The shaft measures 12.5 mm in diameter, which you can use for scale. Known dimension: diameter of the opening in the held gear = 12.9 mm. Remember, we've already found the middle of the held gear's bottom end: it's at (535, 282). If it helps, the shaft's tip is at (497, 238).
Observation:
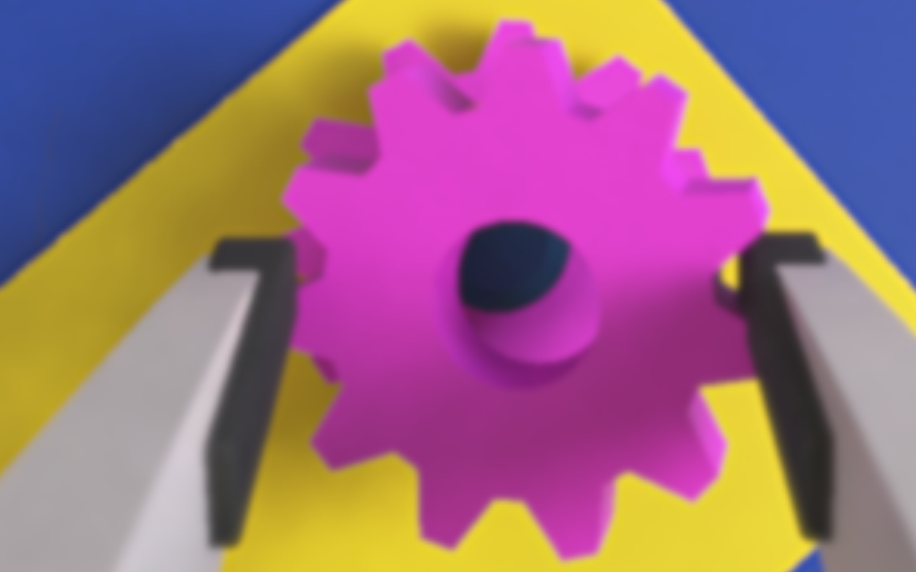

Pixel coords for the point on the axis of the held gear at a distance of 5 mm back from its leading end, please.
(524, 294)
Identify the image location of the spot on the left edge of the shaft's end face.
(446, 238)
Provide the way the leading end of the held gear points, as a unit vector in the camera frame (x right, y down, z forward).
[0.18, -0.02, 0.98]
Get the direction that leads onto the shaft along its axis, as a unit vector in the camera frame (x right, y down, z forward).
[0.01, 0.14, 0.99]
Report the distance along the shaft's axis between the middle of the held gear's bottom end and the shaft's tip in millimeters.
Can't tell exactly when looking along the axis: about 0 to 16 mm. A look from the side would settle it.
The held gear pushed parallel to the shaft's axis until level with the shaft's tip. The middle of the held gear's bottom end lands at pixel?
(534, 280)
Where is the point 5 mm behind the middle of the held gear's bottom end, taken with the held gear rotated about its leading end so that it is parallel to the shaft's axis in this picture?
(535, 283)
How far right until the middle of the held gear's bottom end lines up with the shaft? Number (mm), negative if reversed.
-3.1
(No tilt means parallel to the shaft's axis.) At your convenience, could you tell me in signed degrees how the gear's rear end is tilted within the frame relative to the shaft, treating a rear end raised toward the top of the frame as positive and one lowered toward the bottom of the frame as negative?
-9.4°
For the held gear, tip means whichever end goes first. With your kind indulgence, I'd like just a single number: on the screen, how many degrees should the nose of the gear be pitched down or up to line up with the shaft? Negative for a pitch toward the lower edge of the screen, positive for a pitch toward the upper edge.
-9.4°
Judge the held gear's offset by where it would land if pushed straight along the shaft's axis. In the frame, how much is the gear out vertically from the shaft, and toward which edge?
3.4 mm, toward the bottom edge
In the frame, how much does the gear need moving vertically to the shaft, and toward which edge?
3.4 mm, toward the top edge
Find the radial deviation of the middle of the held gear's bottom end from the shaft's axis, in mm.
4.6 mm
